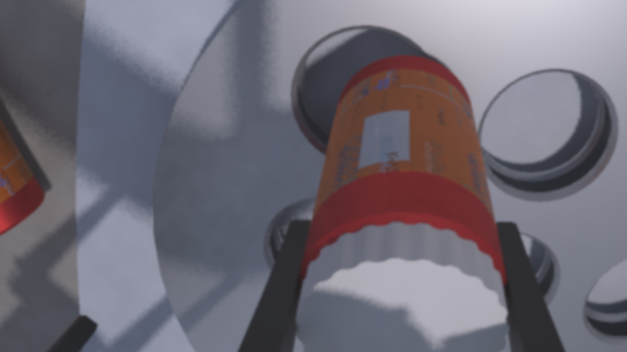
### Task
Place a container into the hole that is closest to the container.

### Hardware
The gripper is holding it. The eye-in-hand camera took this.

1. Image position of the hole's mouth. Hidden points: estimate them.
(366, 99)

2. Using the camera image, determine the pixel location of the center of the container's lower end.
(404, 115)

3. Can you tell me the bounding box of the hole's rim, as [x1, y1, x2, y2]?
[295, 30, 437, 163]

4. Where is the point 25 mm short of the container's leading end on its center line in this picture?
(404, 150)

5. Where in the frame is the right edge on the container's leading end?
(465, 119)

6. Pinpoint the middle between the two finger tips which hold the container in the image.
(403, 228)

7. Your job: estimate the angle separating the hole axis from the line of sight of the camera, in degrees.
21

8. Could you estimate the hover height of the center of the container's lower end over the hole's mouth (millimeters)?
7

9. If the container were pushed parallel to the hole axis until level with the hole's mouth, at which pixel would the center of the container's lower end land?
(404, 108)

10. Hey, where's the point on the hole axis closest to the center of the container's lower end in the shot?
(365, 106)

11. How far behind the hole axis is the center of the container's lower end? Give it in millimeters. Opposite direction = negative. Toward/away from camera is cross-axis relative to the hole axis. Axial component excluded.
2

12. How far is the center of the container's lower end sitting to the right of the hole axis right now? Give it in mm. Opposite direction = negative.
15

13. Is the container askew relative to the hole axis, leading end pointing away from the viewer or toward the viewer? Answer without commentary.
toward
